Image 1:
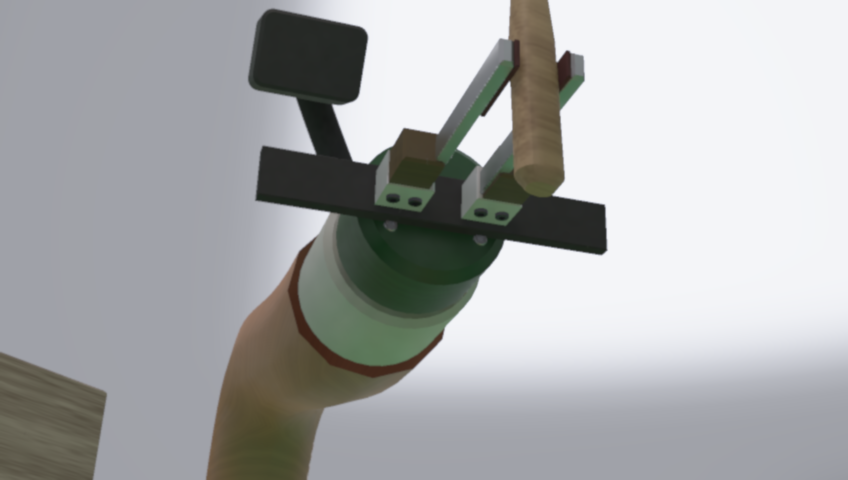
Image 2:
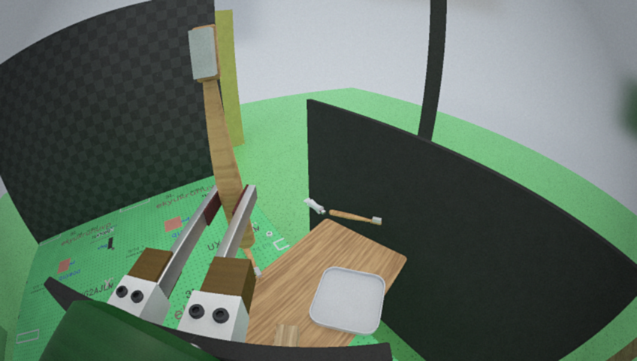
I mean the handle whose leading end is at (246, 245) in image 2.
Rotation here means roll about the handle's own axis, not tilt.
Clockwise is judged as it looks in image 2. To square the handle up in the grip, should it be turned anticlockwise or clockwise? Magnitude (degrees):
13° clockwise

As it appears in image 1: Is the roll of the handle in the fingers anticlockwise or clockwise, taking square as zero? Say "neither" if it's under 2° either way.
Clockwise
